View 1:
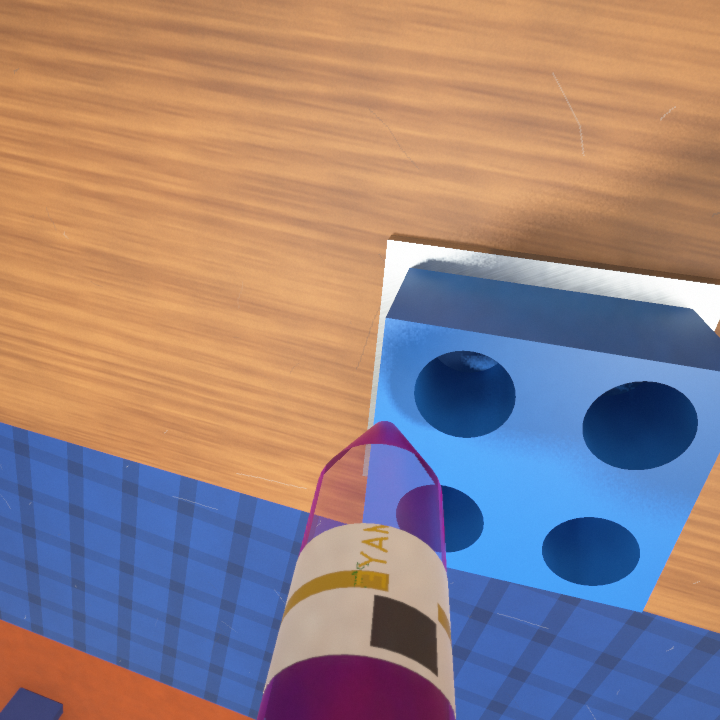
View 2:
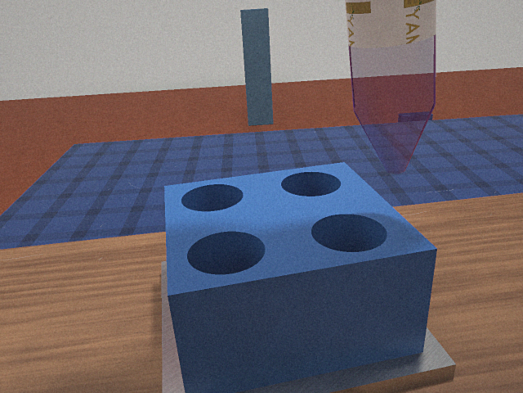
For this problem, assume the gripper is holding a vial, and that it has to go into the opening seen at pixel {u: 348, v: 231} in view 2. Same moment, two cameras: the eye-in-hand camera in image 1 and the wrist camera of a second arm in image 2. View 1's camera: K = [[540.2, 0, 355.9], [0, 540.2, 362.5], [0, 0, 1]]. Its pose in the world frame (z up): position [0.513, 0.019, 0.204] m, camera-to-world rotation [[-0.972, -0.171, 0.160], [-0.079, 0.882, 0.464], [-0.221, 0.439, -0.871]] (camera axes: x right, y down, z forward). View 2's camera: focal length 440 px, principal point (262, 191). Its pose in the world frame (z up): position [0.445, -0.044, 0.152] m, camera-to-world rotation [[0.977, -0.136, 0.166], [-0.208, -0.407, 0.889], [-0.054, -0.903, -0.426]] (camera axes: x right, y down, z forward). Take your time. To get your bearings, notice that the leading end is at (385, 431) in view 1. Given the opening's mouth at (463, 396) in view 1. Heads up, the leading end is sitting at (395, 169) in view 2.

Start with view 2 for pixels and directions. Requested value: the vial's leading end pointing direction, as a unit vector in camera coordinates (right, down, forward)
[0.17, 0.88, 0.45]

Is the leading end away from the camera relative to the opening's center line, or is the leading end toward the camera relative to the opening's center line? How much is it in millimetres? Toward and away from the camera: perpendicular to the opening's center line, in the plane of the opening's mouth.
10.8 mm away

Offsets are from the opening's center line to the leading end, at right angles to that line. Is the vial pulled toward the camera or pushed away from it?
pushed

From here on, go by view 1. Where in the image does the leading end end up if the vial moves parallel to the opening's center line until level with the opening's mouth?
(398, 390)

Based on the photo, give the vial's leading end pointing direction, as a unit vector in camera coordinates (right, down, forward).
[0.10, -0.45, 0.89]

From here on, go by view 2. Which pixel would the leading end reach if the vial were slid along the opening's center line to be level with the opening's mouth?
(391, 221)

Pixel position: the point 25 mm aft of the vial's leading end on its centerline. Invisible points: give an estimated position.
(393, 108)

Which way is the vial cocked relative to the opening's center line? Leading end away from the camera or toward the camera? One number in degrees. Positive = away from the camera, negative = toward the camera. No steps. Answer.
3

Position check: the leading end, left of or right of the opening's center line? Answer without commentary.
right

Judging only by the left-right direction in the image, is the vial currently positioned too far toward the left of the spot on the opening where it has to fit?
No

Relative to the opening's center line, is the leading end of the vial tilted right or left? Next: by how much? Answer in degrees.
6 deg right

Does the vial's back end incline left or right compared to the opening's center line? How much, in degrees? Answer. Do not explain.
6 deg left

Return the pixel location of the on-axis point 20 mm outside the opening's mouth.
(350, 186)

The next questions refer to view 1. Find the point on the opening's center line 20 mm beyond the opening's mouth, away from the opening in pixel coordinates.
(460, 432)

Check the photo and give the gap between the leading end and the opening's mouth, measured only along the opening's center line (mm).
23.3

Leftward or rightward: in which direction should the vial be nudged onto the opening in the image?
Rightward

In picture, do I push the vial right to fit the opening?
Yes
